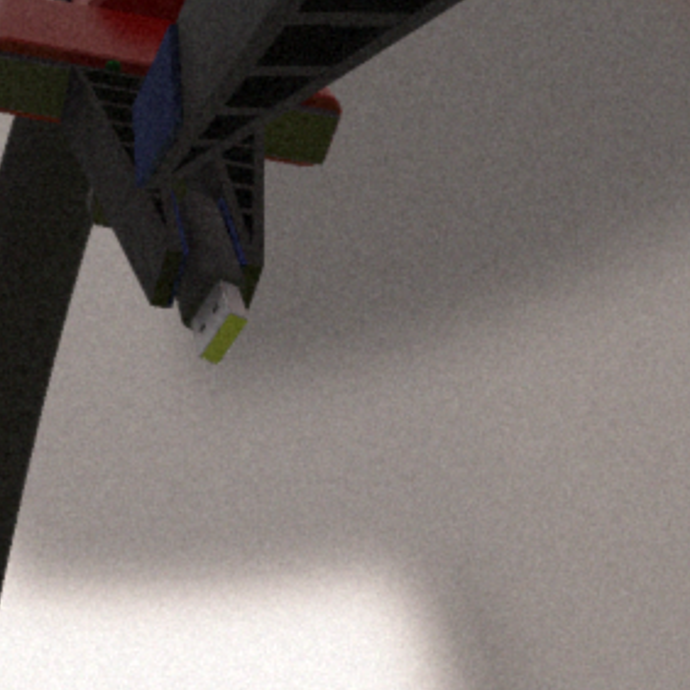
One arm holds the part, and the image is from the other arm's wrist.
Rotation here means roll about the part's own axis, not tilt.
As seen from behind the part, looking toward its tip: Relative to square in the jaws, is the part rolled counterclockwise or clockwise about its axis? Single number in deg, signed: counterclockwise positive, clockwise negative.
+14.1

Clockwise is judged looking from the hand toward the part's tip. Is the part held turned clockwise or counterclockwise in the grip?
Counterclockwise

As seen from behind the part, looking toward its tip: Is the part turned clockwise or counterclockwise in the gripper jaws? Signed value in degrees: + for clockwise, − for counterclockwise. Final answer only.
-14.1

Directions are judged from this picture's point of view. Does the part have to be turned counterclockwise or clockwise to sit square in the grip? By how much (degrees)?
Counterclockwise, 14.1°
